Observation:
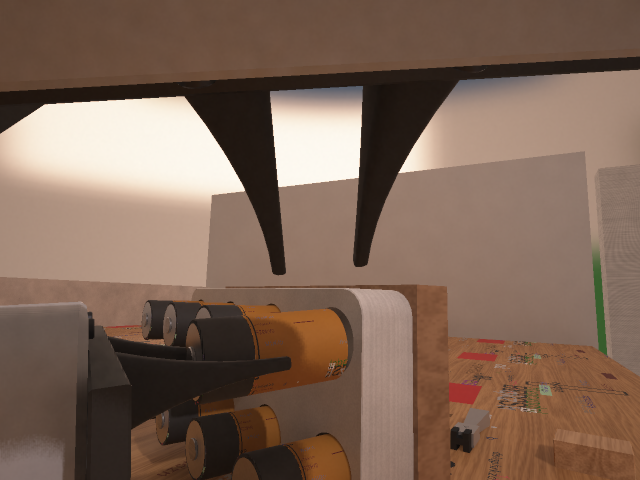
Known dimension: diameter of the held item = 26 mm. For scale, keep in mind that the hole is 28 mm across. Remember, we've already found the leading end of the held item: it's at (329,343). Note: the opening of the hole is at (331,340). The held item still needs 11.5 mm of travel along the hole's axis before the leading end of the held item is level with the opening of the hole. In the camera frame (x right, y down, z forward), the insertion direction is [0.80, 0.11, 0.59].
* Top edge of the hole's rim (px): (329,307)
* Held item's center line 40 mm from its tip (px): (224,357)
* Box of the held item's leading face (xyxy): [312, 308, 348, 379]
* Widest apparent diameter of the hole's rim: 69 px
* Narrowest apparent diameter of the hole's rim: 42 px
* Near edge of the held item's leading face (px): (348,342)
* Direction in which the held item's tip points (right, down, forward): [0.86, 0.02, 0.50]
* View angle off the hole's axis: 52°
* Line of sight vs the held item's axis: 59°
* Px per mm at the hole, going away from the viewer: 1.5
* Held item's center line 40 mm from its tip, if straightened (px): (230,349)
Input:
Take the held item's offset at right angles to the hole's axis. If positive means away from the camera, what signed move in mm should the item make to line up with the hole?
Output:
+13.1 mm
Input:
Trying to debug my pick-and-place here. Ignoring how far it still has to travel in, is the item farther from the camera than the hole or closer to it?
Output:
Closer
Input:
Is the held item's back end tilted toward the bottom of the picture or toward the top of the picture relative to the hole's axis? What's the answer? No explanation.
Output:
Down
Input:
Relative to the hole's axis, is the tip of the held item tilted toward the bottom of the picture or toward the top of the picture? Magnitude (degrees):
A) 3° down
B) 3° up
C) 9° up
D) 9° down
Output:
B
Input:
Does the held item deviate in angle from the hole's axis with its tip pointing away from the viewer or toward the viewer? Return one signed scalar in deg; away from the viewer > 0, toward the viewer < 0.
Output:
-7
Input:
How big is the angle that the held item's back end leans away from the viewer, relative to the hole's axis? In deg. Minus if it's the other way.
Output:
+7
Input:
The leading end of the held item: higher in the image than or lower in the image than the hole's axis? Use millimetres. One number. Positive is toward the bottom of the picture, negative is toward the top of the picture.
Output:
+1.0
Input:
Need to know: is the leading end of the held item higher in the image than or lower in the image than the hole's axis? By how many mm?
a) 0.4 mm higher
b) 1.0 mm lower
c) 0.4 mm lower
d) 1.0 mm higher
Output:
b
